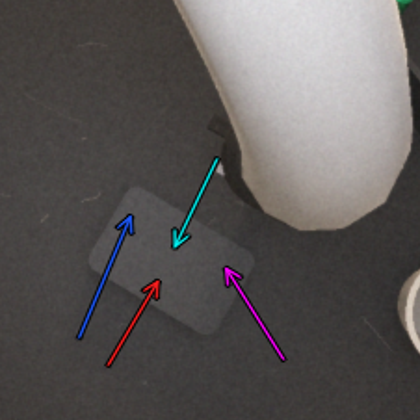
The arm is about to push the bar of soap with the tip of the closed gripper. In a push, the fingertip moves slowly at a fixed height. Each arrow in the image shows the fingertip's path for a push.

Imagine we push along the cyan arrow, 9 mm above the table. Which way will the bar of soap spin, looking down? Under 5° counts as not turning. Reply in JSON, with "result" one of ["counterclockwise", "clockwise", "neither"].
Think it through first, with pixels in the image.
The push goes from (217, 158) to (175, 246).
In the image, it goes mostly down.
The center of mass is at (170, 260).
The push's line passes through the center of mass.
Pushing down, through the center of mass, slides it with almost no turn.
Answer: {"result": "neither"}
